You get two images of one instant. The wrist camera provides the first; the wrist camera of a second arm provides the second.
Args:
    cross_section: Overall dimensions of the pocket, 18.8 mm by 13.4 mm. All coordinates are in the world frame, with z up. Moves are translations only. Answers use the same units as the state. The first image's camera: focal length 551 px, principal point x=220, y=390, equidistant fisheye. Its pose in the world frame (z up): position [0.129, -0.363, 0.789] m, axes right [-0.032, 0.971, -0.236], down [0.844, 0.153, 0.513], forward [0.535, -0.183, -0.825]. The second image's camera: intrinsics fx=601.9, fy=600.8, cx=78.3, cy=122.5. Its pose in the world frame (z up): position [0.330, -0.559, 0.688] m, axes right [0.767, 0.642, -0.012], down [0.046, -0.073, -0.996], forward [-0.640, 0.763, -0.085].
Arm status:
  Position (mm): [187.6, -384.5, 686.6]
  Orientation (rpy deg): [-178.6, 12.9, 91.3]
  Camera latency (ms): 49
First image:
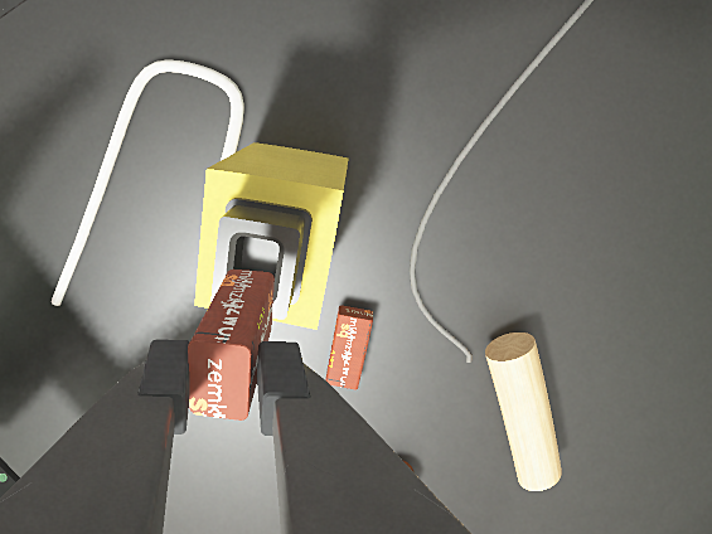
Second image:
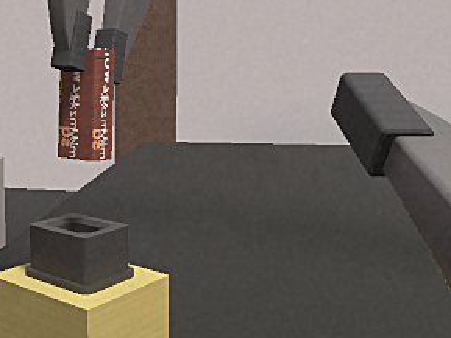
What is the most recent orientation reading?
[-178.6, 12.9, 91.3]
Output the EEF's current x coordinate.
187.6
